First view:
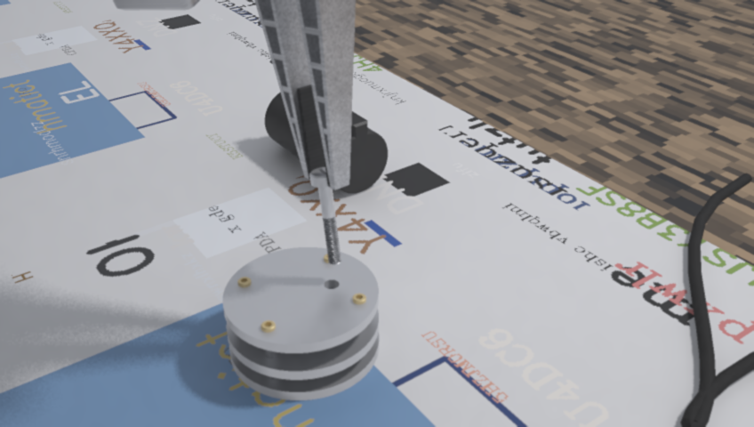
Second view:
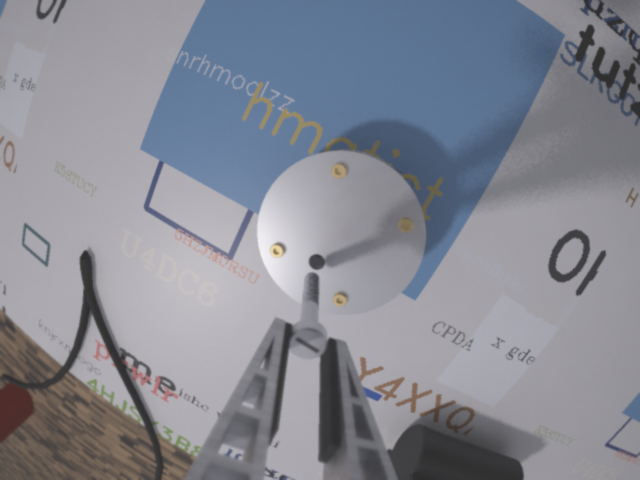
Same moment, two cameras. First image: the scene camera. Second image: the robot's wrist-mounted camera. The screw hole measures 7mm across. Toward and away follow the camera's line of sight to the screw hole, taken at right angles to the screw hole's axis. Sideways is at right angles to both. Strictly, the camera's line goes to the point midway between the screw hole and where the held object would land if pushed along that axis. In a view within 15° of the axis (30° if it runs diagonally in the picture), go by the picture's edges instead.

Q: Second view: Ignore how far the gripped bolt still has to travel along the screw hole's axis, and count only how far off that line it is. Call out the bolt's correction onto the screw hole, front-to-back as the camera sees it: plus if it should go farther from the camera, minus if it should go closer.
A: -3.3 mm
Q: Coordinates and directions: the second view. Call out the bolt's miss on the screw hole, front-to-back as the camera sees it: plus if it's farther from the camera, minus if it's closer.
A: +3.3 mm
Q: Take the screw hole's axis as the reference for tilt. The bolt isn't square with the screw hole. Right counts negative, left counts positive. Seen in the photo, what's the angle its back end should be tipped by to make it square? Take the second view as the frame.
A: 9.1°
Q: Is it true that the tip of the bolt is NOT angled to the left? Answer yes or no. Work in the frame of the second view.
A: no
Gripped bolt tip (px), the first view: [335, 262]
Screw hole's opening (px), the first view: [331, 284]
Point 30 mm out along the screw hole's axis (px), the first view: [328, 228]
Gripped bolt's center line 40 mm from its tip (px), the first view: [324, 179]
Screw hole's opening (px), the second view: [316, 262]
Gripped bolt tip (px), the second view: [312, 278]
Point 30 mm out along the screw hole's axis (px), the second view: [302, 290]
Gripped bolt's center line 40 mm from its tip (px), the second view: [308, 338]
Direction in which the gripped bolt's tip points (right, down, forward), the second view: [0.01, -0.35, 0.94]
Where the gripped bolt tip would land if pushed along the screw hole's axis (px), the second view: [316, 269]
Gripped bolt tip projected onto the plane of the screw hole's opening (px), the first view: [335, 280]
